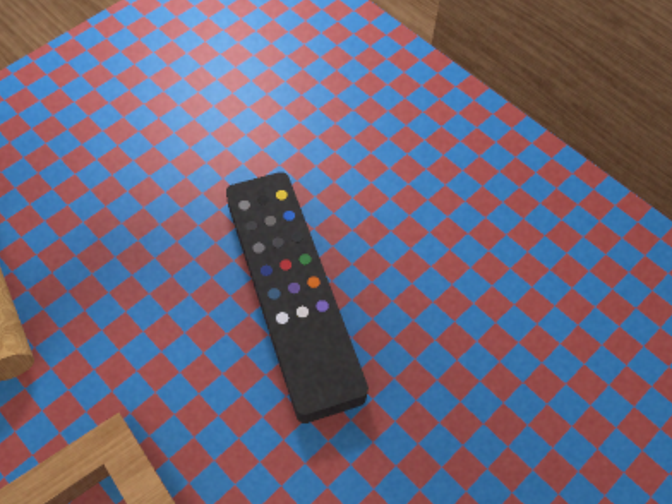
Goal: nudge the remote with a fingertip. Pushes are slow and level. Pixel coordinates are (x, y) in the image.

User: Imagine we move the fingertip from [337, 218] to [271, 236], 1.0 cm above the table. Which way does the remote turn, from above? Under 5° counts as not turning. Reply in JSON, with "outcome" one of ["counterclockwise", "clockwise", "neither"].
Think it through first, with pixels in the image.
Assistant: In the image, it goes mostly left.
The center of mass is at [292, 288].
The push's line passes above the center of mass.
Pushing left, above the center of mass, turns it counterclockwise.
Answer: {"outcome": "counterclockwise"}
